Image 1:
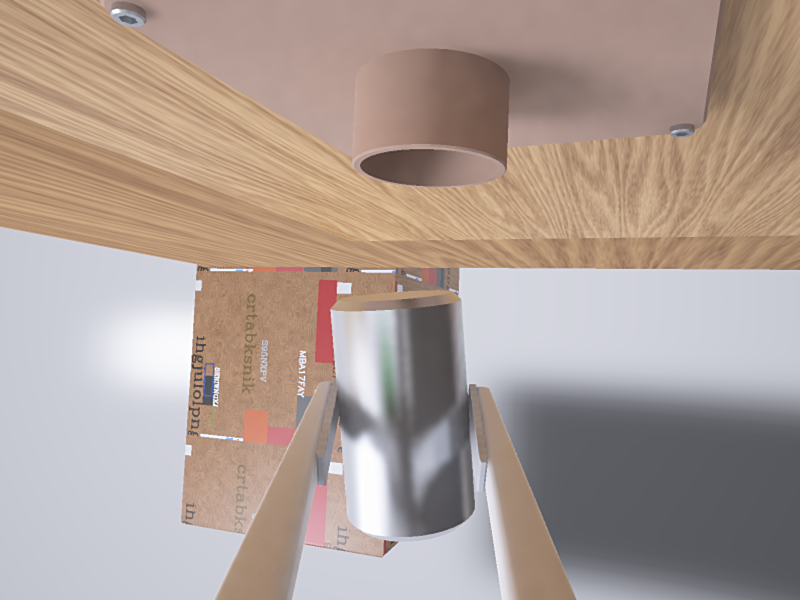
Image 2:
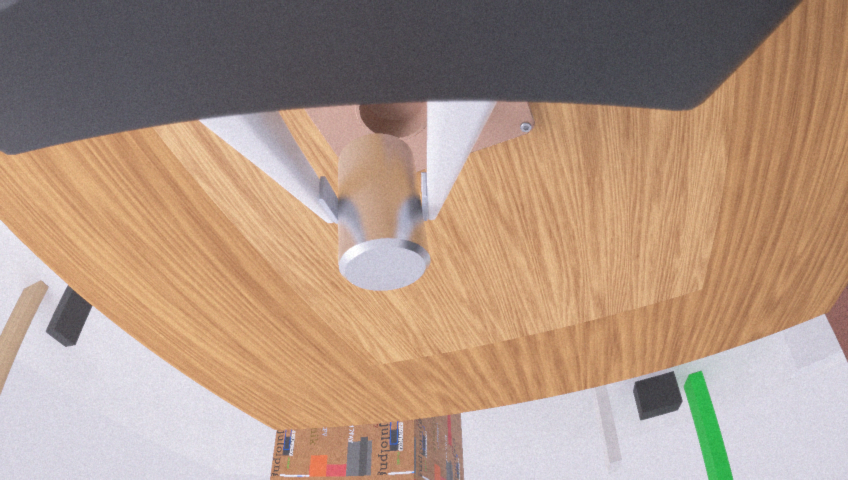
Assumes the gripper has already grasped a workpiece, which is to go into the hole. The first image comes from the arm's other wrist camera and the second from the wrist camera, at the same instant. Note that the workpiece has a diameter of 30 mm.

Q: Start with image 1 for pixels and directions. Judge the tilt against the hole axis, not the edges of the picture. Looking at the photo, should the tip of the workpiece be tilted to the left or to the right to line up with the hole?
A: To the right.
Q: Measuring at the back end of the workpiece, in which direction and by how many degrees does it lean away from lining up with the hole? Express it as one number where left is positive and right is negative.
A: -6.5°
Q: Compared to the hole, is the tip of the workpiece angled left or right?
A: Left.
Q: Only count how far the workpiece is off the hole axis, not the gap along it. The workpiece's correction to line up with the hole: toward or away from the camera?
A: Toward
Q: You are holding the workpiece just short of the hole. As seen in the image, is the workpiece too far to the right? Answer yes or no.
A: No
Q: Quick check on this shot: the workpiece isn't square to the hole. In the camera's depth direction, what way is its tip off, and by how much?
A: Toward the camera, 7.6°
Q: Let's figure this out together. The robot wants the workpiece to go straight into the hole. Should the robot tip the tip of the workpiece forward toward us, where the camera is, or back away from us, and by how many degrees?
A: Back away from us, 7.6 degrees.
